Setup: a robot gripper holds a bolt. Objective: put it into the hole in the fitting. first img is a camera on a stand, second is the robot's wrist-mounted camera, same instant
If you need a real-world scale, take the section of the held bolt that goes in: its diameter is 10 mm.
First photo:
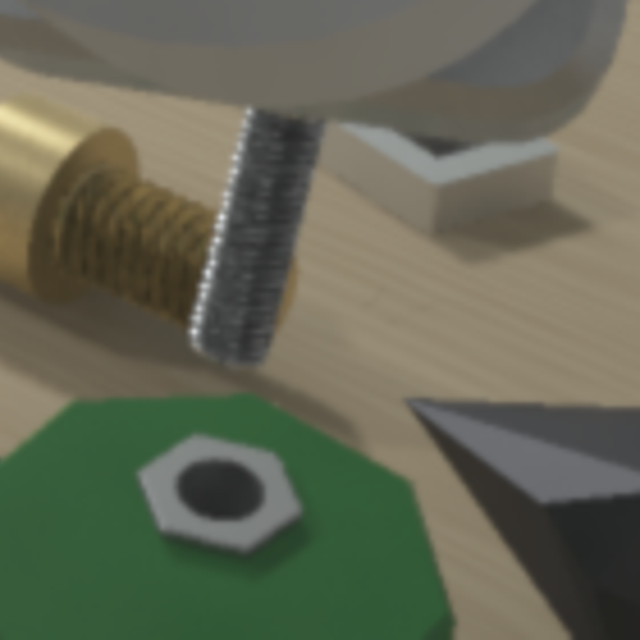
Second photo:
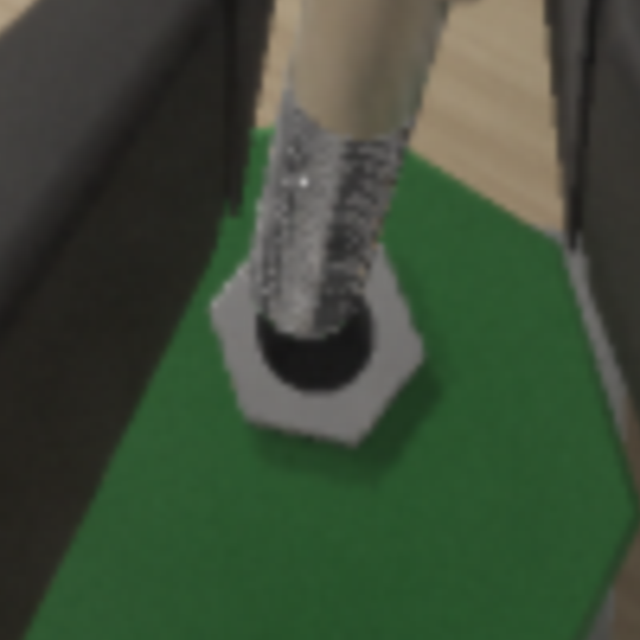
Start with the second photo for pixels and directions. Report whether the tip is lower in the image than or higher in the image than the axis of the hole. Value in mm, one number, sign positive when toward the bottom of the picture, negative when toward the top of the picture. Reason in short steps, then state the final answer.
Tip at [303, 281], hole at [315, 330]
Gap along the axis ≈ 23.3 mm
Pushed straight in, it lands at [312, 329]
Its miss has a component of 0.5 px toward the top of the picture
Scale that way ≈ 11.23 px/mm
Offset = 0.5 / 11.23 = 0.0 mm
Answer: 0.0

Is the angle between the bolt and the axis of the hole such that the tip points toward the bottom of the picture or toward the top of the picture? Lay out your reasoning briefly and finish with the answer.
Tip at [303, 281]
30 mm back along its center line: [348, 108]
If it were straight, that would be at [288, 198]
The difference has a component of 92.3 px toward the top of the picture
At about 14.15 px/mm, that's 92.3 / 14.15 = 6.5 mm
Its back end leans asin(6.5 / 30) = 13° that way, so its tip points toward the bottom of the picture
Answer: Down

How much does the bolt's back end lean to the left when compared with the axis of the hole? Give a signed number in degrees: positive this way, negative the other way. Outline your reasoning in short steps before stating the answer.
Tip at [303, 281]
30 mm back along its center line: [348, 108]
If it were straight, that would be at [288, 198]
The difference has a component of 65.3 px to the right
At about 13.9 px/mm, that's 65.3 / 13.9 = 4.7 mm
Its back end leans asin(4.7 / 30) = 9° that way, so its tip points to the left
Answer: -9
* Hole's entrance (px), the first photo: [220, 489]
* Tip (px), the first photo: [228, 349]
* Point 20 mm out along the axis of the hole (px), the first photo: [229, 369]
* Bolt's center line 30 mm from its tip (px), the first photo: [282, 133]
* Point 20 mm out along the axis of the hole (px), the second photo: [308, 289]
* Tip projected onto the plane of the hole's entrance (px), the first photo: [218, 489]
